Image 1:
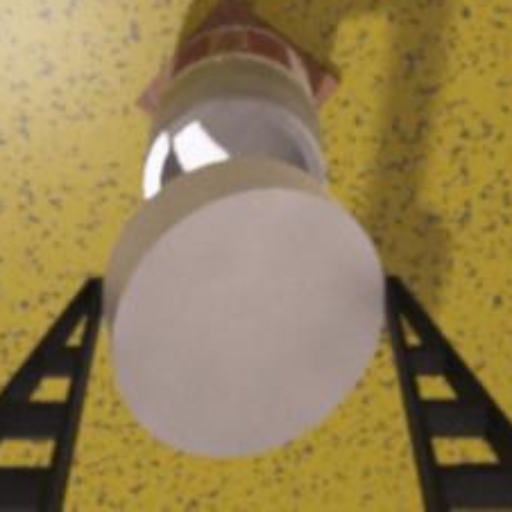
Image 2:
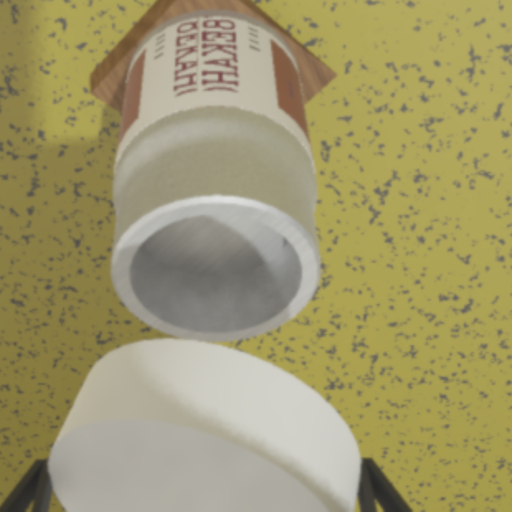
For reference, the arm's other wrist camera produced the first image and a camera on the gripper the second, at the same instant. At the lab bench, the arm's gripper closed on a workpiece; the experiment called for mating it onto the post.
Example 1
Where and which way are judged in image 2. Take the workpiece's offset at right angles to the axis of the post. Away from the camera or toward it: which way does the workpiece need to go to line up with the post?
away
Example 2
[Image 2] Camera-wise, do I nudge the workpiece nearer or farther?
farther
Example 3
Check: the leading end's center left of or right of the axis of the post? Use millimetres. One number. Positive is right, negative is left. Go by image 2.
-0.1
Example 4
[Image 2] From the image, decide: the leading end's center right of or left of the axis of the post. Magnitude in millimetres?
0.1 mm left
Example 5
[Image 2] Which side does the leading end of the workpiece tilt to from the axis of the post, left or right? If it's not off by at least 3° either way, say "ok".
right
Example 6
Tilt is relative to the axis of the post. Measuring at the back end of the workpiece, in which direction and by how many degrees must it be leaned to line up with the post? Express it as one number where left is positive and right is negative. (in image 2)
-17°
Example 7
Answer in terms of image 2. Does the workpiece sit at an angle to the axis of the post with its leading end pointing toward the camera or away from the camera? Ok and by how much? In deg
0°
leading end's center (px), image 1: (232, 279)
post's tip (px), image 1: (234, 185)
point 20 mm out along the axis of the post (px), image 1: (233, 224)
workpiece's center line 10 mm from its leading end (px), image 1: (247, 308)
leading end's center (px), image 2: (217, 434)
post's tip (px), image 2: (216, 277)
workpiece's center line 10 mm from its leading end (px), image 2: (201, 487)
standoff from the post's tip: 38.6 mm
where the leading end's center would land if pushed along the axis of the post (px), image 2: (215, 270)
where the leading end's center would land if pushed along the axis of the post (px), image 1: (234, 193)
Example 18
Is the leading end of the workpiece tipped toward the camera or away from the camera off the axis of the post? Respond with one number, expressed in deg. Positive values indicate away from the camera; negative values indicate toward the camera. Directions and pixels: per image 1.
1
